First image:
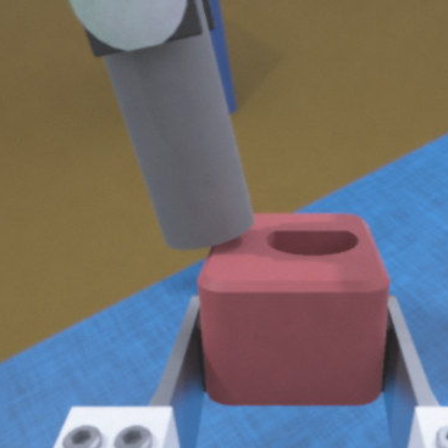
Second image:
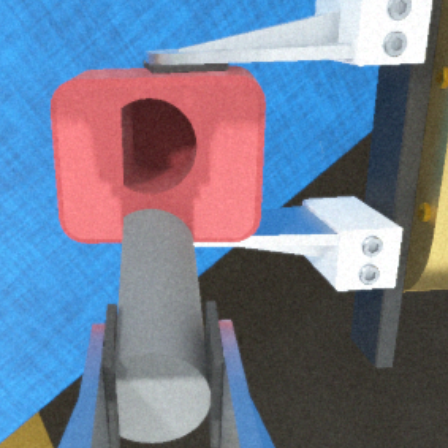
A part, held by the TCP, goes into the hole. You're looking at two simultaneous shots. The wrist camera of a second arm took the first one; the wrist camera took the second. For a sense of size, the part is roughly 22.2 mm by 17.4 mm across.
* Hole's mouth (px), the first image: (311, 239)
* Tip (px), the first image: (209, 229)
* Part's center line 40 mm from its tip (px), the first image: (159, 53)
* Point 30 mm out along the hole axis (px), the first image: (313, 110)
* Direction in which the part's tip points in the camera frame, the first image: [0.19, 0.86, 0.47]
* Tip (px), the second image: (150, 248)
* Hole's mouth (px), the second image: (149, 147)
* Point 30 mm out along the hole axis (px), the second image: (138, 175)
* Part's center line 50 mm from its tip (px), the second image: (151, 374)
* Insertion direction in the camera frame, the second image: [0.09, -0.42, 0.90]
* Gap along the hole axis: 0.002 m
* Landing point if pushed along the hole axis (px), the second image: (151, 245)
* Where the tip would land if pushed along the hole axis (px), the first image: (210, 239)

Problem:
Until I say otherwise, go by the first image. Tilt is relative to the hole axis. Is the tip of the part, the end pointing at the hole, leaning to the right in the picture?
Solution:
Yes

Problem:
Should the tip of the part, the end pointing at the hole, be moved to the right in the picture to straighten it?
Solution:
No

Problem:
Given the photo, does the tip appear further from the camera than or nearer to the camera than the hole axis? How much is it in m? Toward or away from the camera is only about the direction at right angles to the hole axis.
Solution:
Further, 0.002 m

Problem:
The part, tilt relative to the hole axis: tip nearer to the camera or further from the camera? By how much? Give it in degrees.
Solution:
Further, 3°
